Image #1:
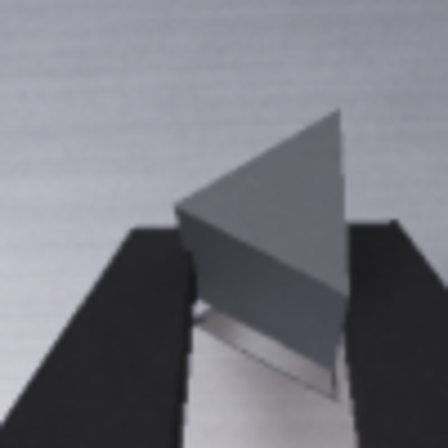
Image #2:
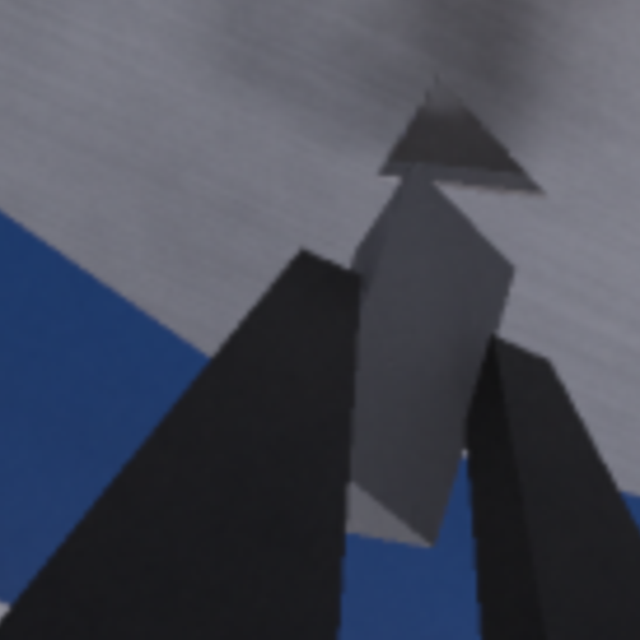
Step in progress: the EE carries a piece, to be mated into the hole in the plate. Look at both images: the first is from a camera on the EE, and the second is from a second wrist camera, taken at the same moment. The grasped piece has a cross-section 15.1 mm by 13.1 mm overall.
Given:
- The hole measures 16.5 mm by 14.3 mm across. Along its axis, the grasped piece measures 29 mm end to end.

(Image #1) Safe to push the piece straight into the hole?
Yes. It's lined up and straight, so push it straight in.
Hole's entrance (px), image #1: (285, 319)
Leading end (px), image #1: (285, 296)
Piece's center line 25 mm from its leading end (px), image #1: (287, 215)
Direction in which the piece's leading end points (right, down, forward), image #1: [0.10, 0.27, 0.96]
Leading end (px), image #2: (428, 228)
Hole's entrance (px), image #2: (452, 153)
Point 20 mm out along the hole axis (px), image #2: (395, 326)
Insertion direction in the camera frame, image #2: [0.31, -0.81, 0.50]
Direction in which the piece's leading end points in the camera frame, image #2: [0.31, -0.81, 0.50]
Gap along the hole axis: 9.1 mm
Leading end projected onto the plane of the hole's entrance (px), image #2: (452, 153)
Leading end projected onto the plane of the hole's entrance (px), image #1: (285, 319)
